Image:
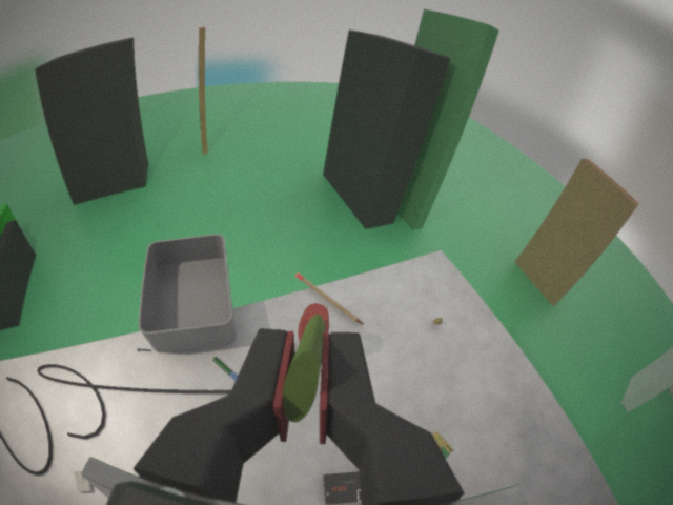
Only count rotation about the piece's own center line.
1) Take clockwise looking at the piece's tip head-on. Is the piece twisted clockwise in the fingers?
no
